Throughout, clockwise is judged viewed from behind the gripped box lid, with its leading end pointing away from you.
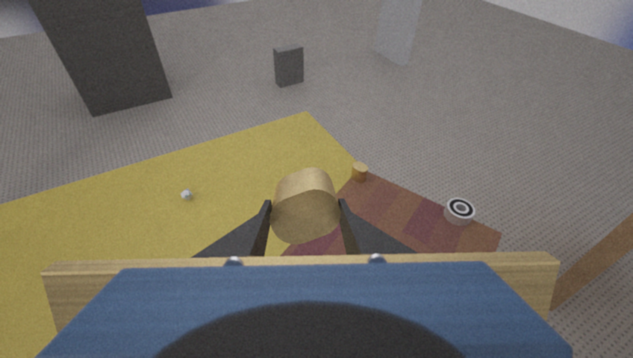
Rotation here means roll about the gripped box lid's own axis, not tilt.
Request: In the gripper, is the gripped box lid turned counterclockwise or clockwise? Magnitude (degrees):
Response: 21° counterclockwise
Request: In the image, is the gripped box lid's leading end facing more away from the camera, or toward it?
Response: Away
